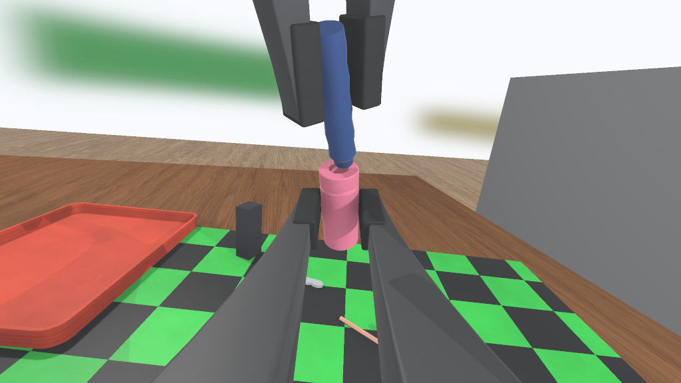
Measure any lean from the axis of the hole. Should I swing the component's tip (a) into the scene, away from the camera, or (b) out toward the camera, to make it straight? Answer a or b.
b
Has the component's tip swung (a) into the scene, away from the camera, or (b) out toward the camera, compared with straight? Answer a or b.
a
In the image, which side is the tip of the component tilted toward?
Right
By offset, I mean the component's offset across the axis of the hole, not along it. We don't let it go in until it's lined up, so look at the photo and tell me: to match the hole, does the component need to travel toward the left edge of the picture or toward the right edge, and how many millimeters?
Toward the left edge, 2.1 mm
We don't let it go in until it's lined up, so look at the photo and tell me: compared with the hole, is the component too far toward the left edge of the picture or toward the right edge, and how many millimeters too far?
Toward the right edge, 2.1 mm
